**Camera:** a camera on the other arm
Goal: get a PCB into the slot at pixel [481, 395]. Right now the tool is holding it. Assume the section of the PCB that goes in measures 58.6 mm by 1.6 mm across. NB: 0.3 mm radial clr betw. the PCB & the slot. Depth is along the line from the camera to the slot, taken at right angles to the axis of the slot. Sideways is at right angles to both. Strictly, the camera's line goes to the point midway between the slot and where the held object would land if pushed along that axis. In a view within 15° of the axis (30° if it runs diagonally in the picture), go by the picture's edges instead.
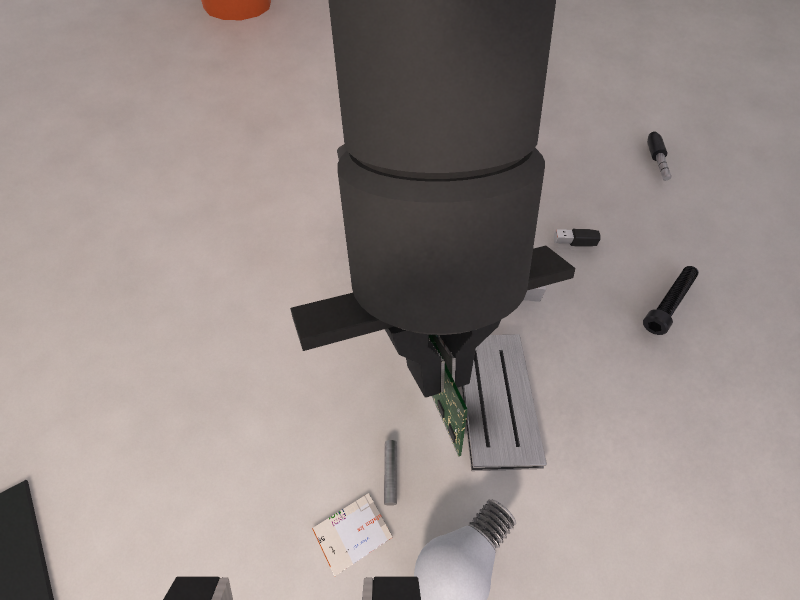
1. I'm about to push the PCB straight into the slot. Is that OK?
Not yet. Swing the PCB's top 5 degrees right, pivoting on its leading end. Twist it 18 degrees clockwise, as seen from its top. Move the PCB 20.9 mm right and 16.7 mm away from the camera. Then guide it straight in.
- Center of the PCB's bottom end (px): [437, 406]
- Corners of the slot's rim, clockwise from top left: [472, 350], [476, 350], [490, 446], [486, 447]
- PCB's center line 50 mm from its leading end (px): [438, 363]
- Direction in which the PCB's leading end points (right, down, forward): [0.05, 0.58, 0.81]
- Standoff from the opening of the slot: 3.5 mm
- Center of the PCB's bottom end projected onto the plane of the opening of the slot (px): [437, 409]
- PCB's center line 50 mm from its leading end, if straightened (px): [447, 364]
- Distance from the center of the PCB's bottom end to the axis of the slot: 26.7 mm
